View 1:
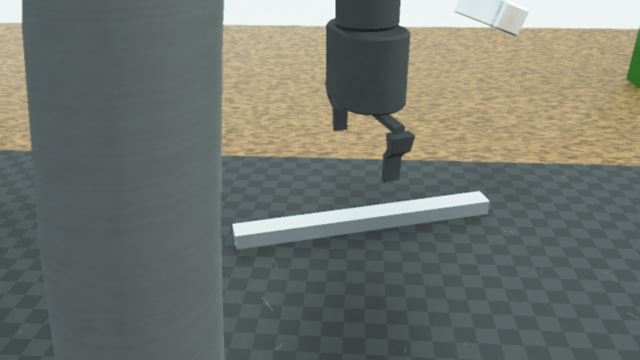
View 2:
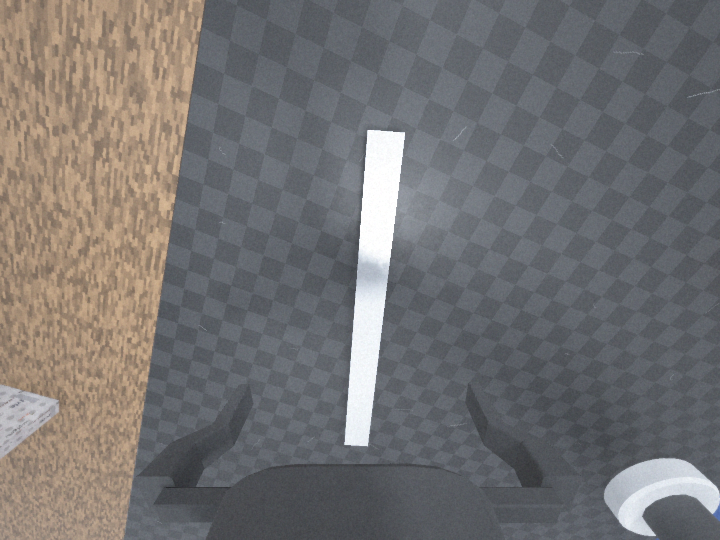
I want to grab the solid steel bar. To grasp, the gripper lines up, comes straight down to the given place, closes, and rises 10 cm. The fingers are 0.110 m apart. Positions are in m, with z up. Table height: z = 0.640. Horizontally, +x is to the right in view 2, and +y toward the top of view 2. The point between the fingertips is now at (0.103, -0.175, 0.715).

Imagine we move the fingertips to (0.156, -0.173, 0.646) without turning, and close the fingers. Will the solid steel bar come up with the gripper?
No

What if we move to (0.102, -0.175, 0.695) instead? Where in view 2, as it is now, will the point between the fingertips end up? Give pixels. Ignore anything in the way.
(357, 366)

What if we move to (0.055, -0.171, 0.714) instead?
(262, 386)
